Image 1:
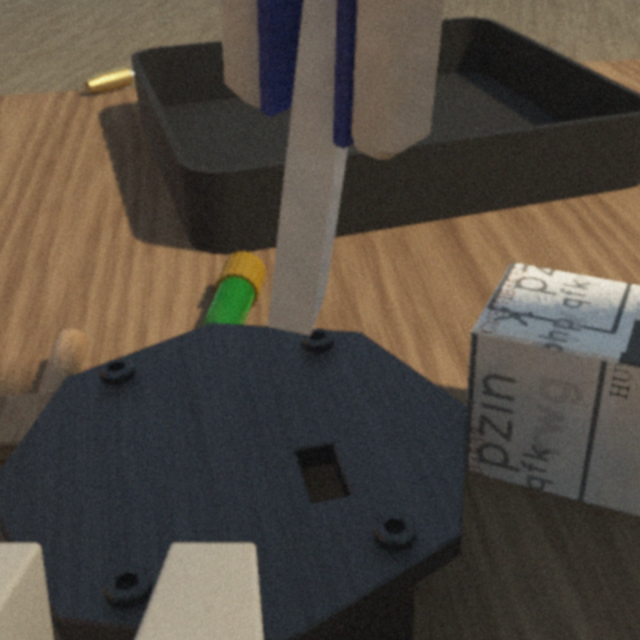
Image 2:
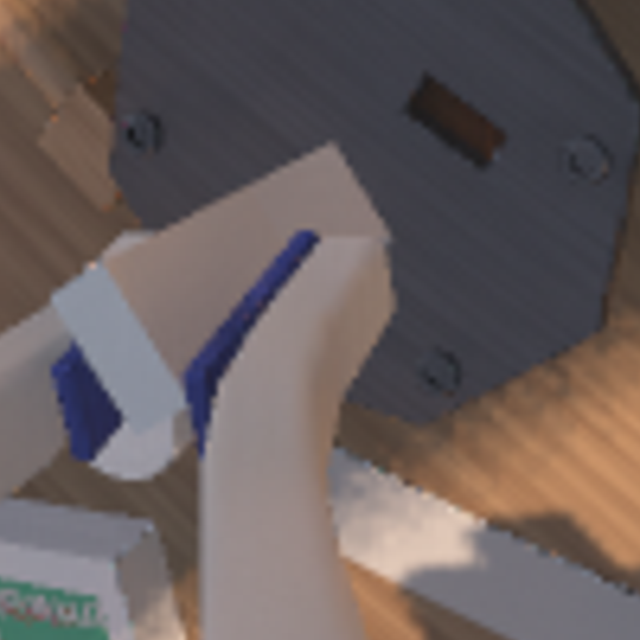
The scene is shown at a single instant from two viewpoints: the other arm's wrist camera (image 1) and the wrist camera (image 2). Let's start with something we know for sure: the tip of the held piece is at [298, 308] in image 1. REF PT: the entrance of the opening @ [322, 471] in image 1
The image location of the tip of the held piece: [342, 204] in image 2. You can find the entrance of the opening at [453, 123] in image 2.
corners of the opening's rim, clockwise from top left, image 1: [295, 449], [331, 442], [350, 494], [311, 502]
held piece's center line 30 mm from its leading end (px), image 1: [326, 92]
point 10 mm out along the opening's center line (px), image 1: [319, 420]
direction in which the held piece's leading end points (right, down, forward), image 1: [-0.15, 0.83, 0.54]
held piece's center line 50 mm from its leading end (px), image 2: [146, 332]
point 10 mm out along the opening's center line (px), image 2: [423, 145]
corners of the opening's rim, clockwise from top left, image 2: [426, 74], [506, 135], [481, 172], [402, 111]
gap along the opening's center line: 29 mm
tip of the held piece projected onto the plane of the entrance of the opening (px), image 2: [441, 132]
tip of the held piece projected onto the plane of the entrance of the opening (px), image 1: [308, 470]
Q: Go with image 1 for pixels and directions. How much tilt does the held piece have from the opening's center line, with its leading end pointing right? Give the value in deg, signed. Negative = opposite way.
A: -9.4
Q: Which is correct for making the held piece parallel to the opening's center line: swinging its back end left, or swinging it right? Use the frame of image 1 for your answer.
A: left
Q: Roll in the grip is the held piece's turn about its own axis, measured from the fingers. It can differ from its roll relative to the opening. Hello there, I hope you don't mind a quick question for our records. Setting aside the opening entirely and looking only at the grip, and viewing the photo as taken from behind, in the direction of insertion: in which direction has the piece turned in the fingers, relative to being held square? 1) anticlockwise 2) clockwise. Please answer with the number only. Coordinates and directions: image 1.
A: 1
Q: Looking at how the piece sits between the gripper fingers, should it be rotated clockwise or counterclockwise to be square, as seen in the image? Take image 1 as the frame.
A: Clockwise
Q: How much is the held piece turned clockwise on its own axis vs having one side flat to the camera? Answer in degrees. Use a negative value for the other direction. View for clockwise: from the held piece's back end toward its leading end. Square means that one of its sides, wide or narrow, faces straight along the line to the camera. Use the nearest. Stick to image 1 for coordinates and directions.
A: 7.4
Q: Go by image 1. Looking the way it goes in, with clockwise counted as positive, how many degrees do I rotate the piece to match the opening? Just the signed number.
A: -22.7
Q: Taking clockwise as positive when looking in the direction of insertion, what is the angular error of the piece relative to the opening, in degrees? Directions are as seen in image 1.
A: 22.7°
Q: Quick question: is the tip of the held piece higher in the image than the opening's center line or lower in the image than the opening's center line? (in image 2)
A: lower
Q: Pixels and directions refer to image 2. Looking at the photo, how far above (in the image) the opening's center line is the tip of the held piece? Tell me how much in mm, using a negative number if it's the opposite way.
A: -1
